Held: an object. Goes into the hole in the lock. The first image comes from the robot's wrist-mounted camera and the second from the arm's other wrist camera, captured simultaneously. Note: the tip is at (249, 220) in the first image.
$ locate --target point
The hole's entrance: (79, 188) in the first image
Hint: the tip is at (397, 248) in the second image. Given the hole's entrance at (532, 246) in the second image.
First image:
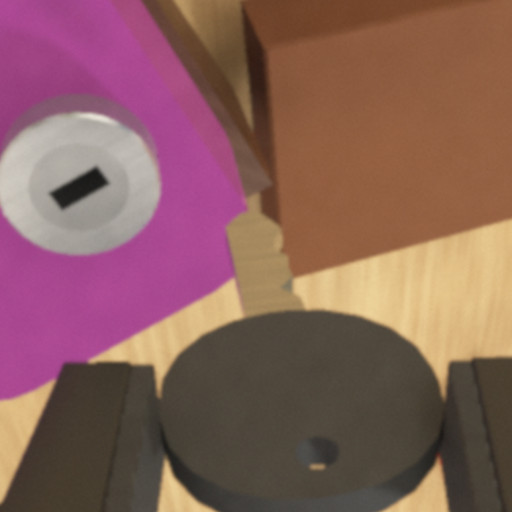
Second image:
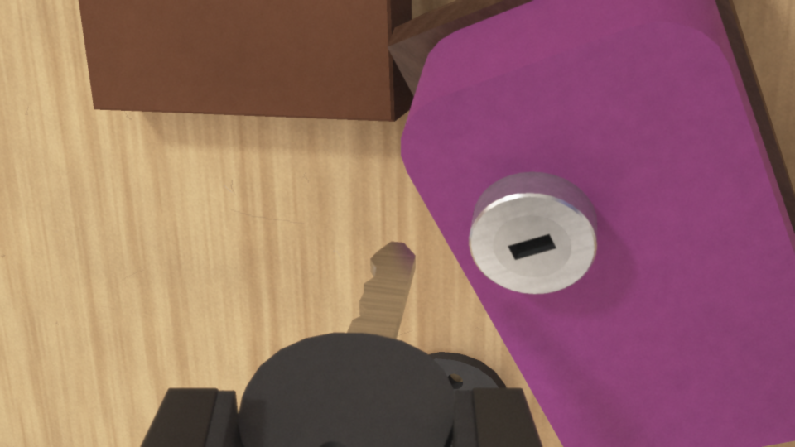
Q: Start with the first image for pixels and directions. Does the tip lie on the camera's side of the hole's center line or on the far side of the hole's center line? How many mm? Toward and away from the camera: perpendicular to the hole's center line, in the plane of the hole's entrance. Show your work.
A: The first image: tip at (249, 220), hole at (79, 188)
The second image: tip at (397, 248), hole at (532, 246)
Let g be the gap along the axis, d the offset away from the first image's camera, and s the offset to the right in the first image
s ≈ 21.0 mm
In the first image it looks 3.6 mm out along the axis: 0.46 g + 0.87 d - 0.15 s = 3.6
In the second image it looks 2.3 mm out along the axis: 0.61 g - 0.79 d + 0.02 s = 2.3
Solving: g = 7.8 mm, d = 3.6 mm
Final answer: 3.6 mm to the far side
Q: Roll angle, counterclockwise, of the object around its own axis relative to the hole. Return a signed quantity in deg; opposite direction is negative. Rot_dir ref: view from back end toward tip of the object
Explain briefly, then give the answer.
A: Across its tip, its midline runs from (241, 221) to (257, 219)
Matched to the hole, that would run from (242, 224) to (256, 216)
So it's rolled about 27° clockwise
Final answer: -27
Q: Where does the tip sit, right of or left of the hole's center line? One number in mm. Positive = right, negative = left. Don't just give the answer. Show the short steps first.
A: Tip at (249, 220), hole at (79, 188)
Gap along the axis ≈ 7.6 mm
Pushed straight in, it lands at (242, 192)
Its miss has a component of 160.7 px right
Scale that way ≈ 7.65 px/mm
Offset = 160.7 / 7.65 = 21.0 mm
Final answer: 21.0
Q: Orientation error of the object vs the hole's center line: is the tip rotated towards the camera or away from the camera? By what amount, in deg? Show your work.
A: If it were straight, the object would be seen about 30° from end-on
It's seen about 32° from end-on
Its back end leans 32 - 30 = 2° away from the camera, so its tip points towards the camera
Final answer: 2° towards
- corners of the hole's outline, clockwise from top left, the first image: (47, 192), (97, 165), (110, 183), (62, 210)
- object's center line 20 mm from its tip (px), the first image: (274, 311)
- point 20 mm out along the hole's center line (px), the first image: (77, 269)
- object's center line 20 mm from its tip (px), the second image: (372, 331)
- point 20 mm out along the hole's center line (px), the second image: (524, 329)
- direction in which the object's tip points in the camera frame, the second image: [0.18, -0.57, 0.80]
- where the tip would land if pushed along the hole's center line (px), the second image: (405, 220)
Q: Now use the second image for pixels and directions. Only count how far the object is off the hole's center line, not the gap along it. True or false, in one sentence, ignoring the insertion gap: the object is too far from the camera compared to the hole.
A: False, it is not too far from the camera.
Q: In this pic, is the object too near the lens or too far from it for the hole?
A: Too near
